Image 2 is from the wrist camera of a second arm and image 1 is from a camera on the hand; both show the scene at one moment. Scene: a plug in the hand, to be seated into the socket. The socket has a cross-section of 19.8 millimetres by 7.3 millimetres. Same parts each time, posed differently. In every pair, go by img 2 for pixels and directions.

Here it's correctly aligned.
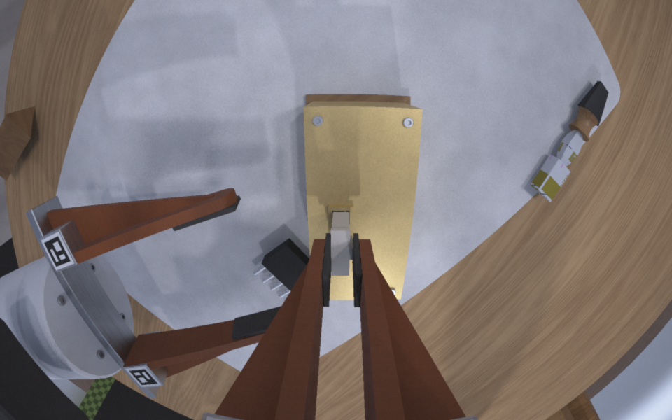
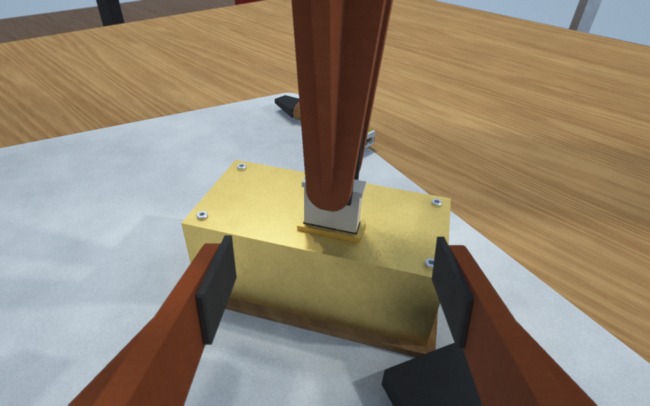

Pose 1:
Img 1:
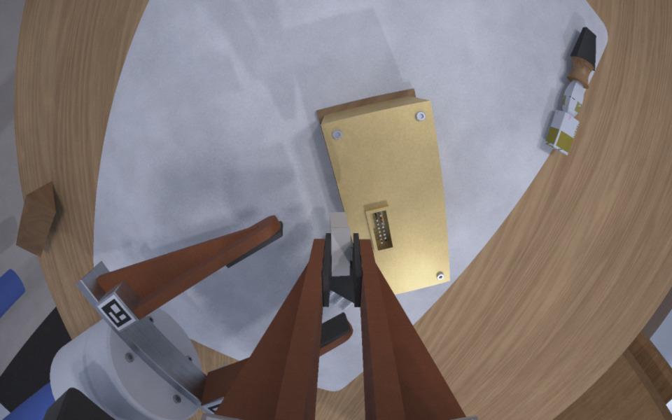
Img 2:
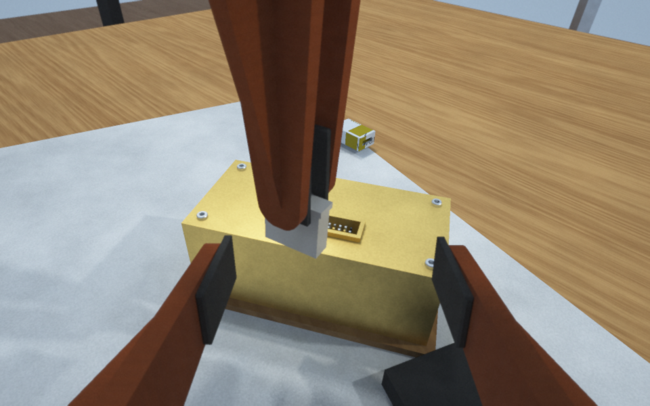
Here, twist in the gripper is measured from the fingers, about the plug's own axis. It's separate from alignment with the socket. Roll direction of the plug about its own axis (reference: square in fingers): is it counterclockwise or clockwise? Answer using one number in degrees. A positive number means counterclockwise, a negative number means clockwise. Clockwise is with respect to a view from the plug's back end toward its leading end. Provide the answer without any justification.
0
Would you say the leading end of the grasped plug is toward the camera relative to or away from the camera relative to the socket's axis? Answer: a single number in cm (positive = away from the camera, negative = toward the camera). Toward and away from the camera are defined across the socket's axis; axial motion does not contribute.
-1.63
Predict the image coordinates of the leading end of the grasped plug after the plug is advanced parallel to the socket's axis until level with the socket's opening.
x=295, y=253
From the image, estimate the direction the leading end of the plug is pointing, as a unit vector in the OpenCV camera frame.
[-0.06, 0.83, 0.55]

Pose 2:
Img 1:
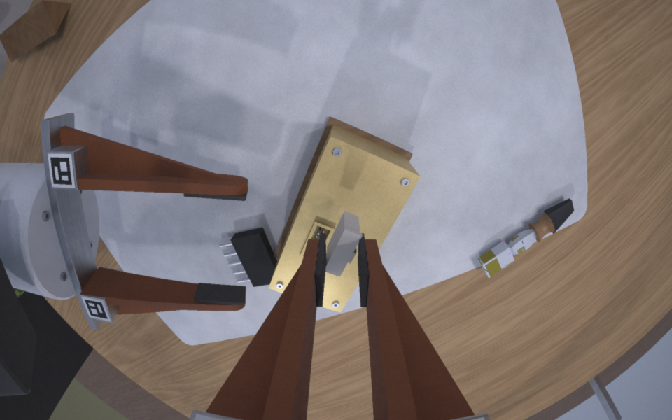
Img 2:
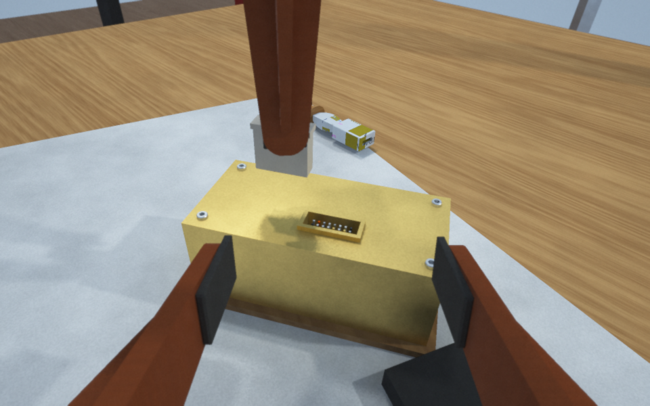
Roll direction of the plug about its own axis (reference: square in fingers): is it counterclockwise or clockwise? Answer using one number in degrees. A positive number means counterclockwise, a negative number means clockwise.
-23
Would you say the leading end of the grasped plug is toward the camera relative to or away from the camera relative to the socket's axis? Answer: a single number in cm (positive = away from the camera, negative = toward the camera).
1.11
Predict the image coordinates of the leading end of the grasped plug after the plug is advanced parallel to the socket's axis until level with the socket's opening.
x=285, y=203
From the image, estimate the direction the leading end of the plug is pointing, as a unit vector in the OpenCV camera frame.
[-0.03, 0.79, 0.61]
